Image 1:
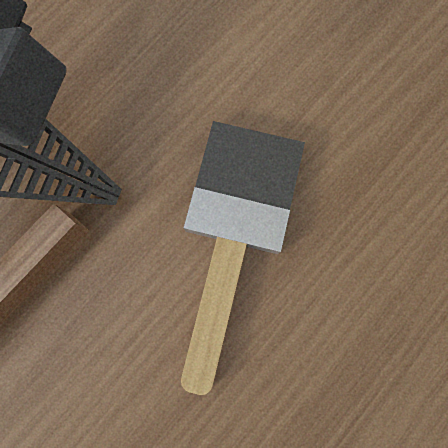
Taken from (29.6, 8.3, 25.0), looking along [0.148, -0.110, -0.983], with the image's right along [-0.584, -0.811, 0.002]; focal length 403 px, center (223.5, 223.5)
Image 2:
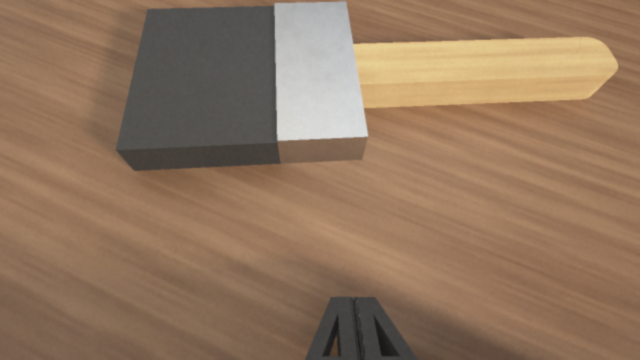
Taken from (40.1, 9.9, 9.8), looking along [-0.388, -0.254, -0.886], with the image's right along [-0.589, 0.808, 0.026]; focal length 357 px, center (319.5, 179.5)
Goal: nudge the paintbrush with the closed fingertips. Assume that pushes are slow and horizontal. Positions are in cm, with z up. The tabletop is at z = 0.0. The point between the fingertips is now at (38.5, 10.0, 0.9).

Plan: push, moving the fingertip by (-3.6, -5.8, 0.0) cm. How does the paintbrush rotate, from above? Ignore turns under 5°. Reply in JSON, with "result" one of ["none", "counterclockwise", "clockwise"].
{"result": "clockwise"}
